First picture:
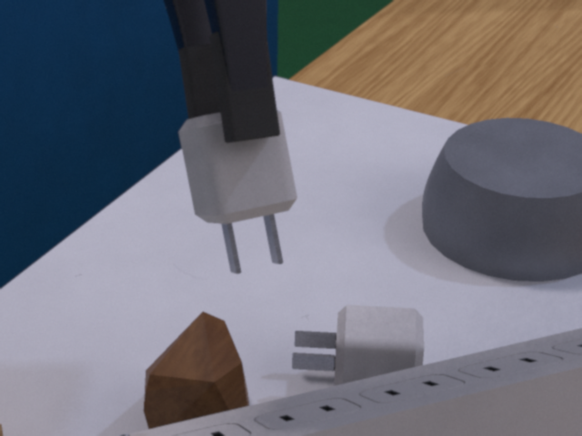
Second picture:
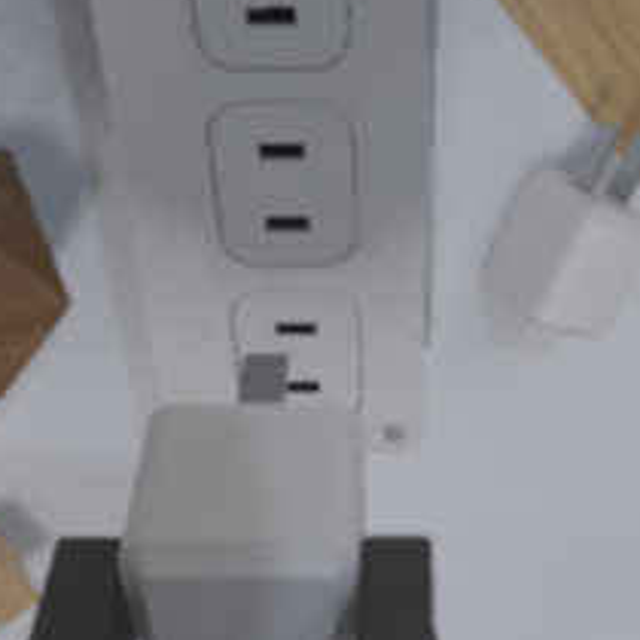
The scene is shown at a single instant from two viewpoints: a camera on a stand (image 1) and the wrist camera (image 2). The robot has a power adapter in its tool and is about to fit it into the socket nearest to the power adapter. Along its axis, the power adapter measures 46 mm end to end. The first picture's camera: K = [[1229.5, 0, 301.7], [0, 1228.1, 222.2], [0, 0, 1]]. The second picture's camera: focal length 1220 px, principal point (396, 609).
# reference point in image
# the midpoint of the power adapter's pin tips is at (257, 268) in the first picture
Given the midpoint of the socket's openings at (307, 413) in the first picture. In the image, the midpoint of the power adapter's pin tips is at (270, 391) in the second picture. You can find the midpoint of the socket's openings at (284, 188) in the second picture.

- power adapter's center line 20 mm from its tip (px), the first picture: (243, 200)
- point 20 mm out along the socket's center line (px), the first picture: (296, 346)
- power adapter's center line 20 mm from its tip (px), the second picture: (259, 486)
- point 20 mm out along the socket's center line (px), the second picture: (276, 252)
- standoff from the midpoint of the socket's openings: 44.6 mm
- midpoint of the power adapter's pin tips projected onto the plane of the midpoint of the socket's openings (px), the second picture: (289, 231)
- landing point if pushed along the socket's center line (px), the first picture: (282, 419)
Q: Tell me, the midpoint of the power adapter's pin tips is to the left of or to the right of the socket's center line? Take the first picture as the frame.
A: left
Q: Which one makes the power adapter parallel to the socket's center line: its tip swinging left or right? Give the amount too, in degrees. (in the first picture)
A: left, 2 degrees
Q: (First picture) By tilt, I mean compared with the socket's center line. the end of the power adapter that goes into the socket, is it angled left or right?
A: right
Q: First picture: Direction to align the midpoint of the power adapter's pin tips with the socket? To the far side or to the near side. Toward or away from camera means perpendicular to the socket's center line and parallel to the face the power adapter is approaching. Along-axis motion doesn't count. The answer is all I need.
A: far side
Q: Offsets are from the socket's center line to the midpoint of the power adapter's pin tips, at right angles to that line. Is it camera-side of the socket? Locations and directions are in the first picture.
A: Yes.
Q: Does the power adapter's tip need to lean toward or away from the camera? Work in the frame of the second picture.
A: It needs to lean away from the camera.
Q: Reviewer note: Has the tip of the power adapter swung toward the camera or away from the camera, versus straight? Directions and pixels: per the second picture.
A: The tip has swung 2° toward the camera.
